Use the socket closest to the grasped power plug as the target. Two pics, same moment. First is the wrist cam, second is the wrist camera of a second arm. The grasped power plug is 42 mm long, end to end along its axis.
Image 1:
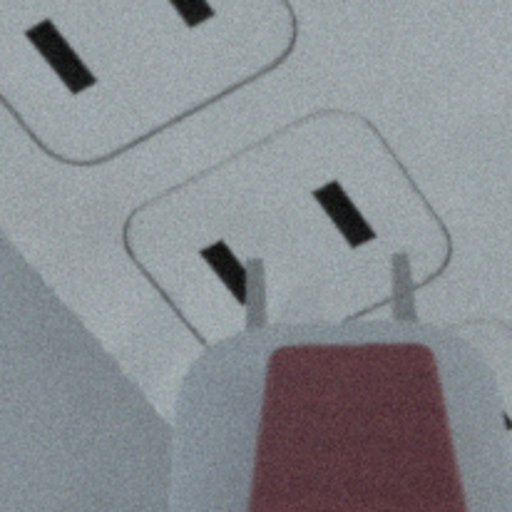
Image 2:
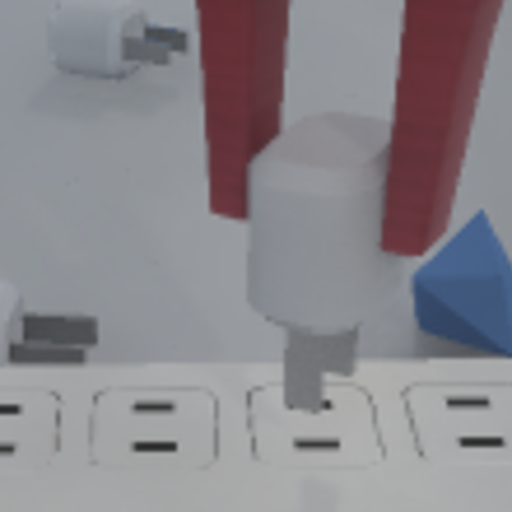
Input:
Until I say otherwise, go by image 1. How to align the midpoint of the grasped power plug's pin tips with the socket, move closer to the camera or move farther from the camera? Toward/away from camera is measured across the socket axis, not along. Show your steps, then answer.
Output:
Image 1: tip at x=327, y=281, socket at x=287, y=244
Image 2: tip at x=319, y=390, socket at x=313, y=424
Let g be the gap along the axis, d the offset away from image 1's camera, and s the offset to the right in image 1
s ≈ 3.7 mm
In image 1 it looks 3.2 mm out along the axis: 0.57 g + 0.82 d - 0.02 s = 3.2
In image 2 it looks 5.5 mm out along the axis: 0.86 g + 0.22 d - 0.47 s = 5.5
Solving: g = 9.0 mm, d = -2.3 mm
=> Farther

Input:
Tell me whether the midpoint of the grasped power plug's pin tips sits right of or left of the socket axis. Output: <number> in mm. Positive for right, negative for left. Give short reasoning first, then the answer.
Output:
Tip at x=327, y=281, socket at x=287, y=244
Gap along the axis ≈ 9.0 mm
Pushed straight in, it lands at x=327, y=224
Its miss has a component of 39.5 px right
Scale that way ≈ 10.56 px/mm
Offset = 39.5 / 10.56 = 3.7 mm
=> 3.7

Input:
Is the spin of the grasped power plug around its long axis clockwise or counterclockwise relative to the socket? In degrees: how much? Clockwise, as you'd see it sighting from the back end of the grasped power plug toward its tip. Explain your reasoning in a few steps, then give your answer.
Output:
Across its tip, its midline runs from x=248, y=285 to x=407, y=278
Matched to the socket, that would run from x=260, y=316 to x=396, y=246
So it's rolled about 30° clockwise
=> Clockwise, 30°
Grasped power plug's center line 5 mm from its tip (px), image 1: x=330, y=317
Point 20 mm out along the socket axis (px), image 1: x=283, y=382
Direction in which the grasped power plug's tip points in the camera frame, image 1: [-0.02, -0.49, 0.87]
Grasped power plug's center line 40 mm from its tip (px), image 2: x=332, y=150
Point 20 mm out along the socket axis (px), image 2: x=322, y=317
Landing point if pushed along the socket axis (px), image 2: x=315, y=437

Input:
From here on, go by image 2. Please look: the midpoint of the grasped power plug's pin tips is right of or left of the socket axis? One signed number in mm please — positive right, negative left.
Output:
0.5
